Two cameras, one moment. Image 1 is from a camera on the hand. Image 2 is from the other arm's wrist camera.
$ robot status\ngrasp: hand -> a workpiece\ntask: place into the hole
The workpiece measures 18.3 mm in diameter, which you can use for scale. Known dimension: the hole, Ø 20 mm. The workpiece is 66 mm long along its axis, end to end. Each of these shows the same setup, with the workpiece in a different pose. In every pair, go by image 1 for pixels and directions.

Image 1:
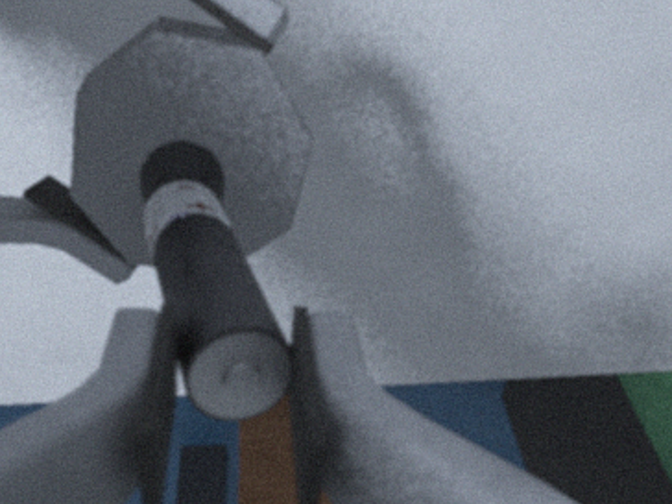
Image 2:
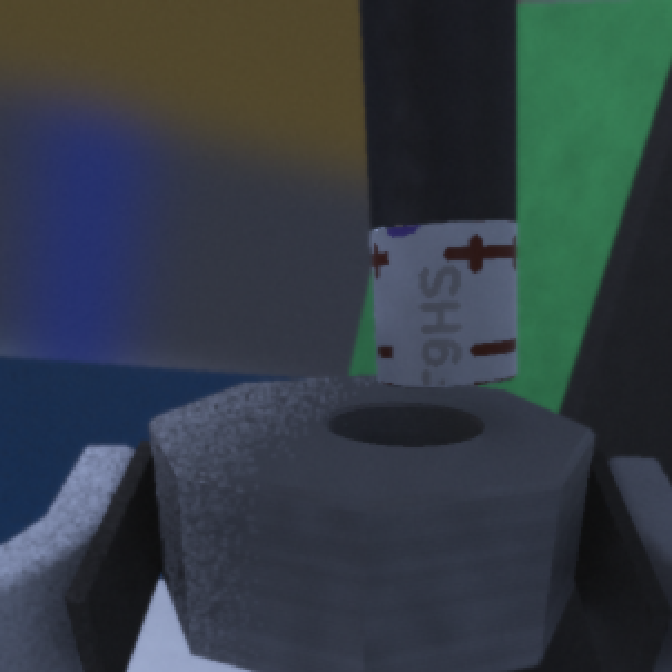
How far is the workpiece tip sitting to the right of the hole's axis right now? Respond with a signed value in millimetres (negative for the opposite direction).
0
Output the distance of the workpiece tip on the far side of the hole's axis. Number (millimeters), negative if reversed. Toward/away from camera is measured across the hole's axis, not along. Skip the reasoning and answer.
+6
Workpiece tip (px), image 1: (182, 218)
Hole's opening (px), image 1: (182, 184)
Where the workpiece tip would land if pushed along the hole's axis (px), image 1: (182, 210)

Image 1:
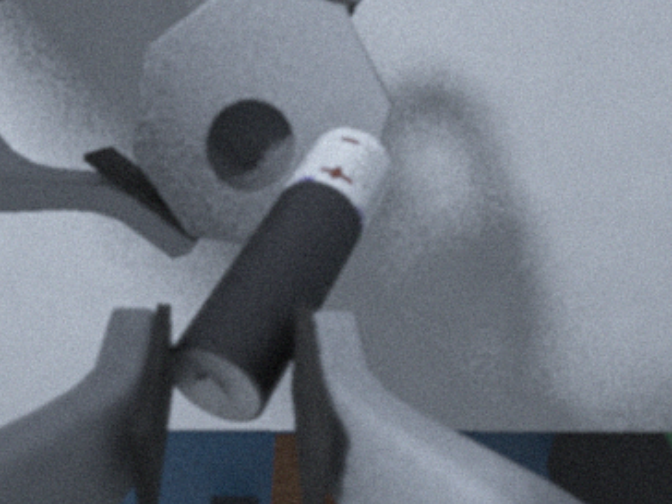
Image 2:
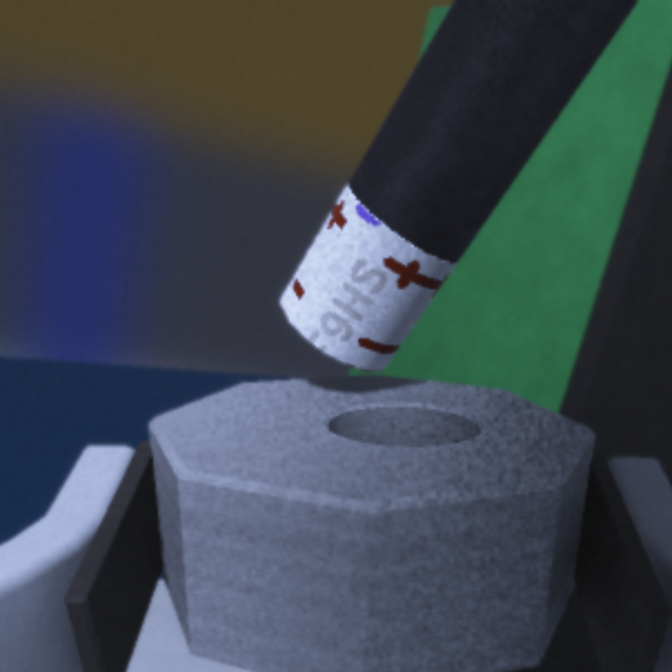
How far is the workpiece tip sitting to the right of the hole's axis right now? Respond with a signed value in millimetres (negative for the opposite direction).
+21
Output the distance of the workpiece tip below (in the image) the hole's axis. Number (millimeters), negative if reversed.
+2
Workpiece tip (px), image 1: (351, 167)
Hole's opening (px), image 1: (250, 147)
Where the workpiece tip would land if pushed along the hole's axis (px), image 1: (346, 158)

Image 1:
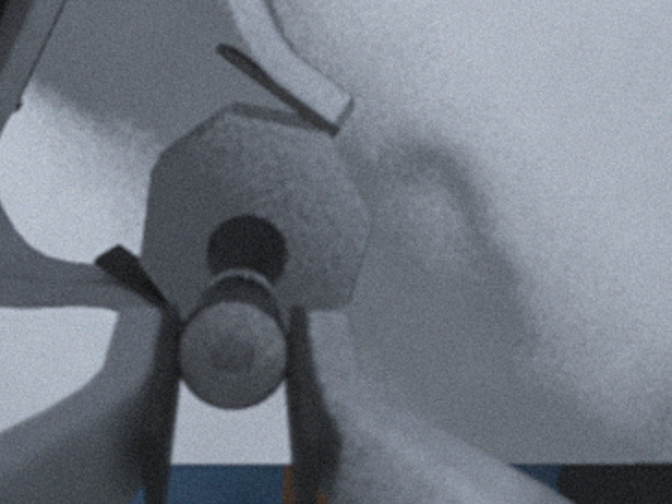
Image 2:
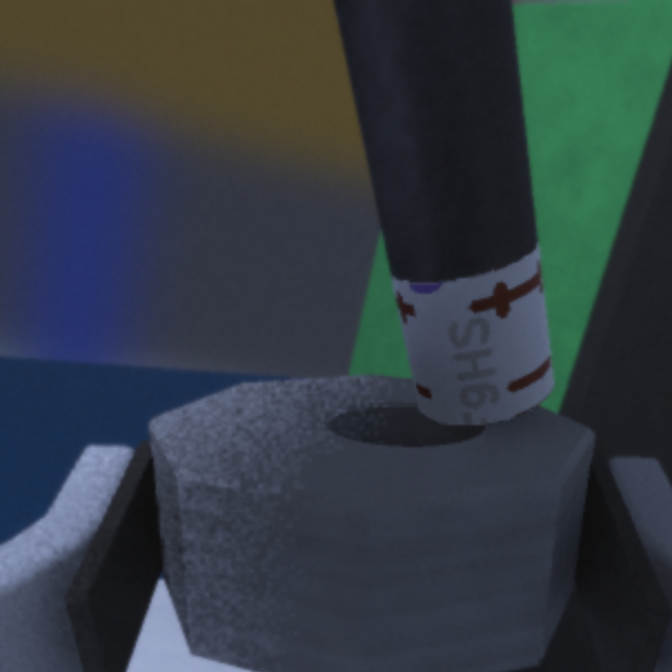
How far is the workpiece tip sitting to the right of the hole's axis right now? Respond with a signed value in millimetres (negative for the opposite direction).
-2
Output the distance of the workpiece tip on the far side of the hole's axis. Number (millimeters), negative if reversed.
+12
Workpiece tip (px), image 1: (239, 305)
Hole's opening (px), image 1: (246, 256)
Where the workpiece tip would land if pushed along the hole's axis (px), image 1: (239, 301)

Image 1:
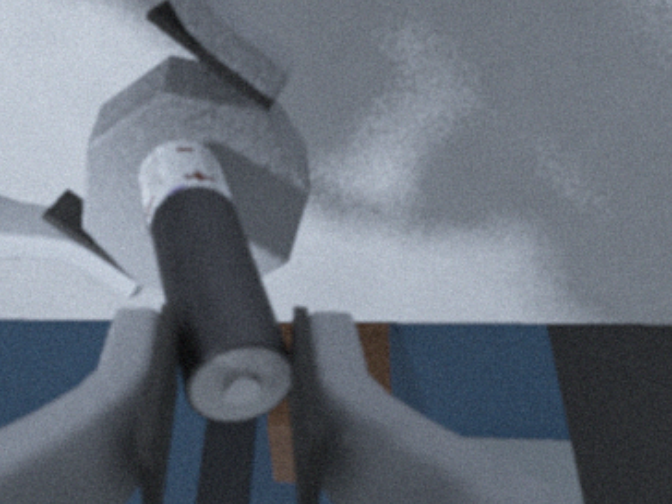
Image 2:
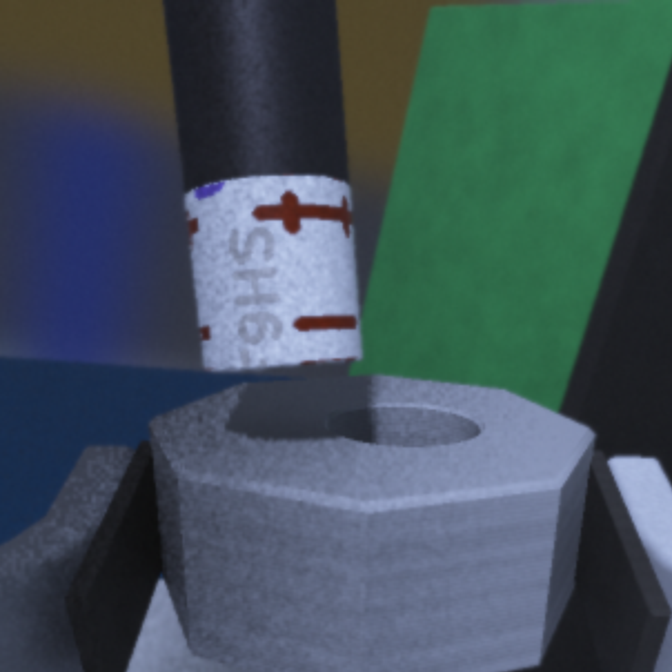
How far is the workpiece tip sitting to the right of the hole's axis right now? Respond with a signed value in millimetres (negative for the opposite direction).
-3
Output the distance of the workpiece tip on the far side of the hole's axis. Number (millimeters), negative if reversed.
-17
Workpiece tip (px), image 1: (180, 177)
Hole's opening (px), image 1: (186, 222)
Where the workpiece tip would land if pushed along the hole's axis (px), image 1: (182, 158)

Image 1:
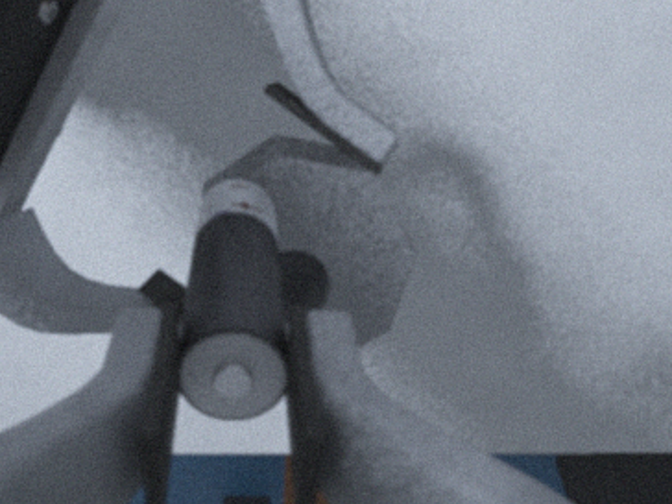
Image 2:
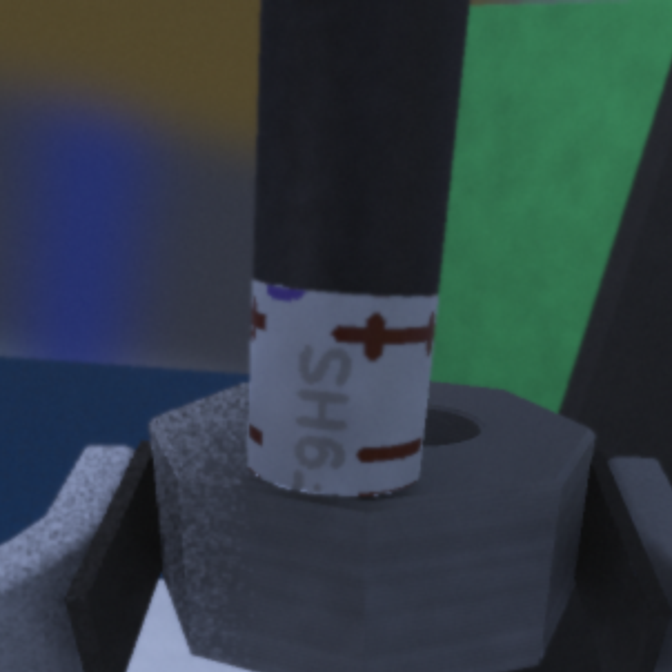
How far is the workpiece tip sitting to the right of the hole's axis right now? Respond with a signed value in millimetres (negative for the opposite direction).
-12
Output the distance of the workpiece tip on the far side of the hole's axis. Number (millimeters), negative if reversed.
-20
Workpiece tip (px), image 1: (236, 216)
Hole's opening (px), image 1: (290, 288)
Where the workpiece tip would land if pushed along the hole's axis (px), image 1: (236, 215)

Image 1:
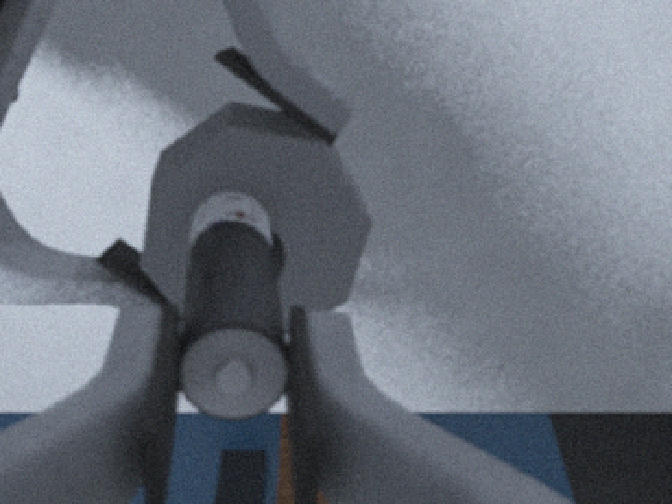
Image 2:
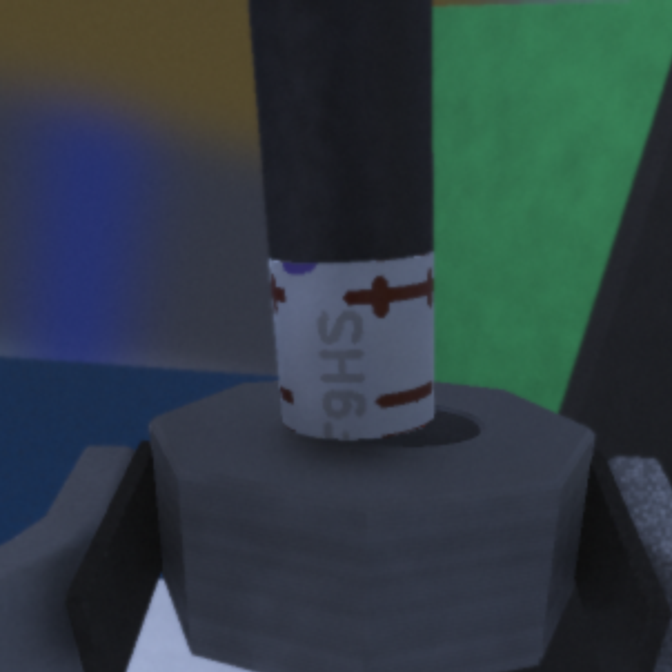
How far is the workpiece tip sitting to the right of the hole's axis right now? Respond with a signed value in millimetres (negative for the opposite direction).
-4
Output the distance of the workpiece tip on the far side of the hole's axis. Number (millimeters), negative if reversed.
-9
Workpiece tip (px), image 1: (230, 229)
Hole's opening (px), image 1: (245, 260)
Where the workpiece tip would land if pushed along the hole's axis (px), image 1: (230, 224)
